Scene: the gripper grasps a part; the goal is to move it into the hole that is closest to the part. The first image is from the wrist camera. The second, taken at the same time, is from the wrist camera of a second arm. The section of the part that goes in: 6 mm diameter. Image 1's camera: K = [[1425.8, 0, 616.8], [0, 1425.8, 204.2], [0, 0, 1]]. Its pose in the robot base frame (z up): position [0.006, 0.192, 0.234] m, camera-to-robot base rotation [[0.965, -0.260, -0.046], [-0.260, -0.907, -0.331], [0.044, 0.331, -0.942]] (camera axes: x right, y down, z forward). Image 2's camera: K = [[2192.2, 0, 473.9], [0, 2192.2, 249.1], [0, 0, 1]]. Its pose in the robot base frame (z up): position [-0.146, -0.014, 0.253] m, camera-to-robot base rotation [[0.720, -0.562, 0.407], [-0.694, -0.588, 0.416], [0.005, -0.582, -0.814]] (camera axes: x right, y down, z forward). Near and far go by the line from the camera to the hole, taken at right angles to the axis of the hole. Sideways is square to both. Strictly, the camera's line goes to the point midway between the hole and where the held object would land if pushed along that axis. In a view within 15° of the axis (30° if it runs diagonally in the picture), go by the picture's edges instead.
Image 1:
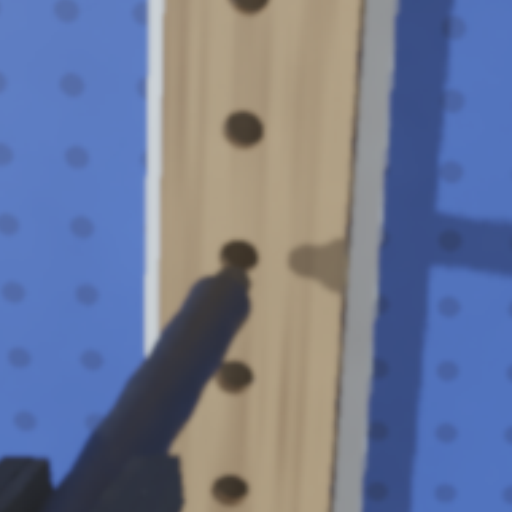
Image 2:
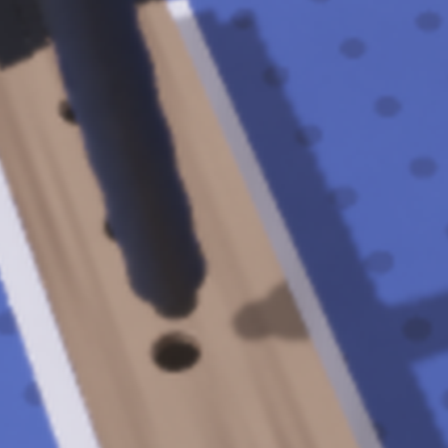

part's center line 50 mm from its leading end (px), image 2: (107, 70)

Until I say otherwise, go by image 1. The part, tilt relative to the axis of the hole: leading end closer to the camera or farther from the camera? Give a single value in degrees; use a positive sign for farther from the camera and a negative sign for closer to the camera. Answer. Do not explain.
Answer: -5.2

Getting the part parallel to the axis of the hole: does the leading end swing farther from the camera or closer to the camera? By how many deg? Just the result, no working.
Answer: farther, 5.2 degrees
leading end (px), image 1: (233, 281)
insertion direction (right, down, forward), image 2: [-0.01, 0.58, 0.81]
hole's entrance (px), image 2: (176, 350)
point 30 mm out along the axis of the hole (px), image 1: (196, 334)
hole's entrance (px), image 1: (239, 258)
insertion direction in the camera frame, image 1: [-0.04, -0.33, 0.94]

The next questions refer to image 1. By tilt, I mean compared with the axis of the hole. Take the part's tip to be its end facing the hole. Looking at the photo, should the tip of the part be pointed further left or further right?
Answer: It should be pointed further left.

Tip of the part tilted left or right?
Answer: Right
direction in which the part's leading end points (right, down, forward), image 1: [0.03, -0.39, 0.92]
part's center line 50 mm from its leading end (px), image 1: (121, 459)
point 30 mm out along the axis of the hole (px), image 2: (149, 212)
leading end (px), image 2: (176, 300)
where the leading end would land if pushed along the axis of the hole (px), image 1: (246, 257)
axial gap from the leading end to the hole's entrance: 0.0105 m

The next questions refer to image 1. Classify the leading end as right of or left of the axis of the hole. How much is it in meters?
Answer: right, 0.0010 m
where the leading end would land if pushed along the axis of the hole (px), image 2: (184, 346)

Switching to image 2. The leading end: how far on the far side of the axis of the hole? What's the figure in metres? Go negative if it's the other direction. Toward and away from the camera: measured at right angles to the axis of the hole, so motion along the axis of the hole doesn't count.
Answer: 0.0004

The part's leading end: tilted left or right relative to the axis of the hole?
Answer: right

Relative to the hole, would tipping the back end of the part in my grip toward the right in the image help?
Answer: Yes
